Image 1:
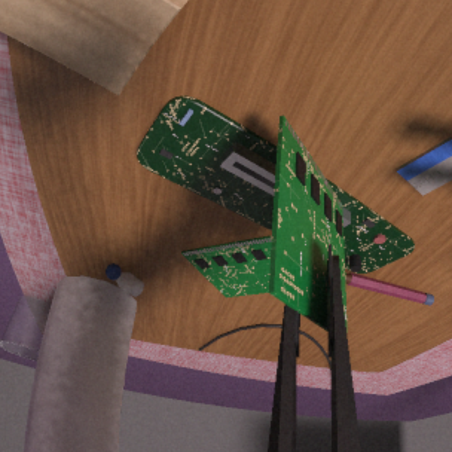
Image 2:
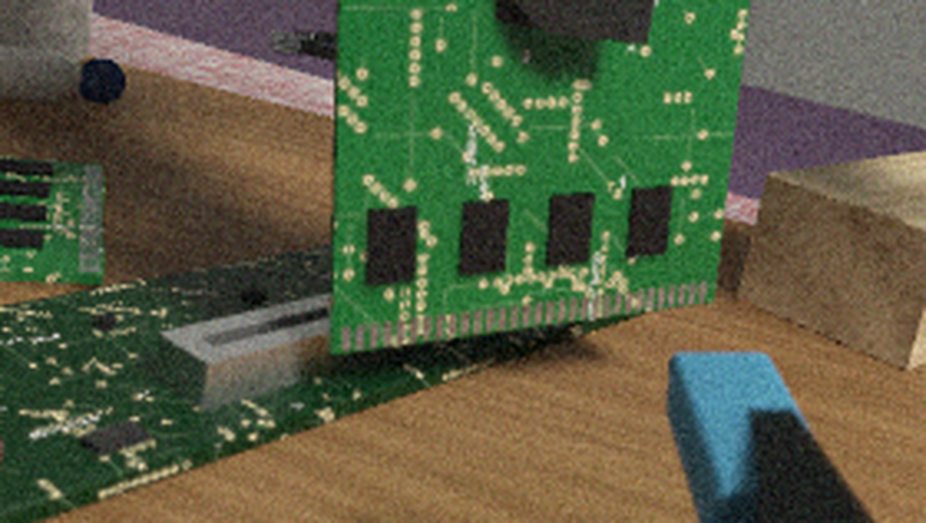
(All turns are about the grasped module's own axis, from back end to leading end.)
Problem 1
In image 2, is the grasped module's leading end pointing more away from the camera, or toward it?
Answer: Away

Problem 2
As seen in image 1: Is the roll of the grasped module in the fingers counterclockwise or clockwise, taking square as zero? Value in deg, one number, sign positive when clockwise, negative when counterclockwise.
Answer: -23
